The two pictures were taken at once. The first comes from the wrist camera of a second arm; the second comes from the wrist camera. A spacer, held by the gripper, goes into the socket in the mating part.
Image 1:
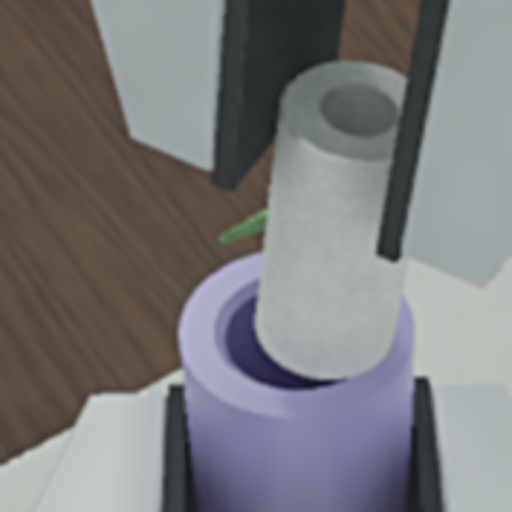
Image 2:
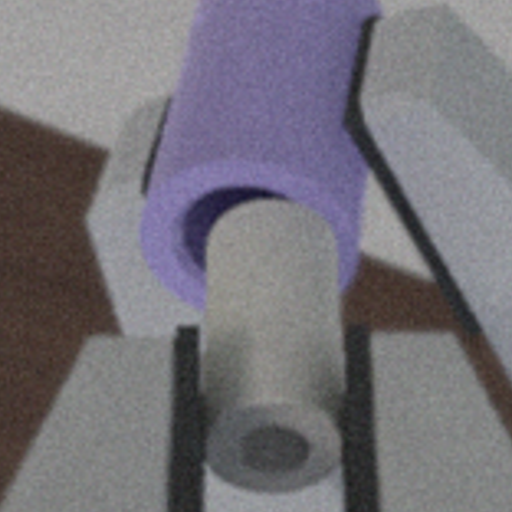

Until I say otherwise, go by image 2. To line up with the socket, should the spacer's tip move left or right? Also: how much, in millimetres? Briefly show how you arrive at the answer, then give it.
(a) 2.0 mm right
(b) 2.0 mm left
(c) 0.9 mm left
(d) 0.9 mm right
Tip at (272, 248), socket at (249, 244)
Gap along the axis ≈ 0.8 mm
Pushed straight in, it lands at (273, 241)
Its miss has a component of 23.7 px right
Scale that way ≈ 12.03 px/mm
Offset = 23.7 / 12.03 = 2.0 mm
So: b
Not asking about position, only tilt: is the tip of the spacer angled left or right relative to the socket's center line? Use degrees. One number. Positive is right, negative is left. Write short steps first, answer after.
Tip at (272, 248)
20 mm back along its center line: (273, 425)
If it were straight, that would be at (241, 425)
The difference has a component of 32.3 px right
At about 13.31 px/mm, that's 32.3 / 13.31 = 2.4 mm
Its tail end leans asin(2.4 / 20) = 7° that way, so its tip points left
So: -7
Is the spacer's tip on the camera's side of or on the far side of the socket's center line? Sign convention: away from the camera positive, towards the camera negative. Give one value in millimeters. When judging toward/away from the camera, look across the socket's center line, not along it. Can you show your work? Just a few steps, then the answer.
Image 2: tip at (272, 248), socket at (249, 244)
Image 1: tip at (325, 325), socket at (298, 329)
Let g be the gap along the axis, d the offset away from image 2's camera, and s the offset to the right in image 2
s ≈ 2.0 mm
In image 2 it looks -0.1 mm out along the axis: 0.68 g + 0.74 d - 0.01 s = -0.1
In image 1 it looks 0.2 mm out along the axis: 0.69 g - 0.58 d - 0.43 s = 0.2
Solving: g = 0.8 mm, d = -0.9 mm
So: -0.9
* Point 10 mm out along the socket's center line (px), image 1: (295, 235)
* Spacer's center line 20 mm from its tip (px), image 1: (355, 136)
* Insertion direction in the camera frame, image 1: [-0.05, 0.70, 0.72]
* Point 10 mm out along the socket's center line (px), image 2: (233, 328)
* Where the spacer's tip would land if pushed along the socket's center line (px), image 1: (325, 332)
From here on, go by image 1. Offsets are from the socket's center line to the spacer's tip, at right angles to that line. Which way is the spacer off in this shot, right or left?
It's off to the right.
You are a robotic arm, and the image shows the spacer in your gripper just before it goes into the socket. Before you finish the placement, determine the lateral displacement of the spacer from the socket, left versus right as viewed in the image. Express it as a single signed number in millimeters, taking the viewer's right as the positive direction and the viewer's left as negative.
+2.1 mm
